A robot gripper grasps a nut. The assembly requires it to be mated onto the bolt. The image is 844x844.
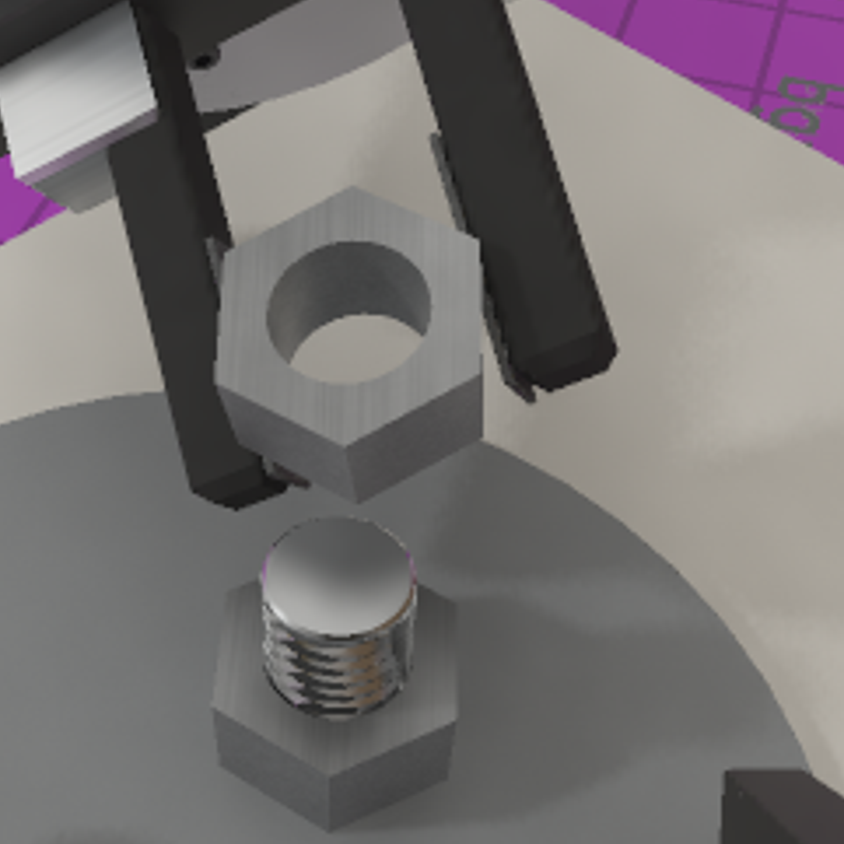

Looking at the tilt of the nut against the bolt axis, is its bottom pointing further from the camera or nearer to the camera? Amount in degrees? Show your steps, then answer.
If it were straight, the nut would be seen about 44° from end-on
It's seen about 30° from end-on
Its rear end leans 44 - 30 = 14° nearer to the camera, so its bottom points further from the camera
=> further, 14°
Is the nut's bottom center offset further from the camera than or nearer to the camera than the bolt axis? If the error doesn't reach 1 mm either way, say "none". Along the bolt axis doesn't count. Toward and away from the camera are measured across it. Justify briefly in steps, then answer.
Bottom at (361, 379), bolt at (338, 574)
Gap along the axis ≈ 3.8 mm
Pushed straight on, it lands at (360, 403)
Its miss has a component of 170.3 px further from the camera
Scale that way ≈ 7.42 px/mm
Offset = 170.3 / 7.42 = 23.0 mm
=> further
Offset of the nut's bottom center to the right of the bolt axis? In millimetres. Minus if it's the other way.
1.8
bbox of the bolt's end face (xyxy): [265, 516, 411, 635]
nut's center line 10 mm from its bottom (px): (351, 330)
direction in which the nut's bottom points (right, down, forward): [0.15, 0.37, 0.92]
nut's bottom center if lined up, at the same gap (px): (339, 551)
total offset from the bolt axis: 23.0 mm
